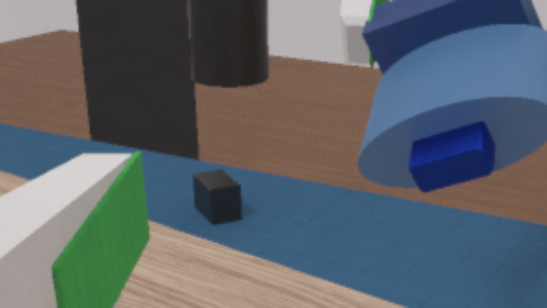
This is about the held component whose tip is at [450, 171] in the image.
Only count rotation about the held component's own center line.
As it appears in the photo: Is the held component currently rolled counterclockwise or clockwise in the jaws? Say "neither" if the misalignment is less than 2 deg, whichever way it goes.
counterclockwise
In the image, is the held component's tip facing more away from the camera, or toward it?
toward
